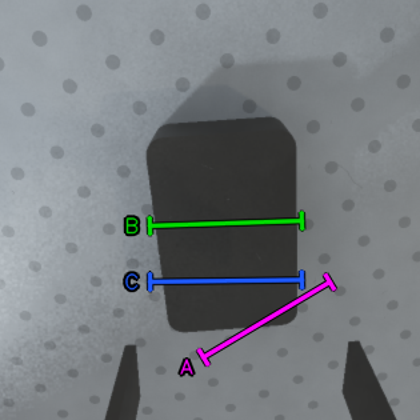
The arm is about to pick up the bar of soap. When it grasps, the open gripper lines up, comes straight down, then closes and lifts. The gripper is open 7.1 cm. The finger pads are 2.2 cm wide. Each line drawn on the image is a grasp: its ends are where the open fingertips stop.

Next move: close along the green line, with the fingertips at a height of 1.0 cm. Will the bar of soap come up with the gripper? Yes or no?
Yes
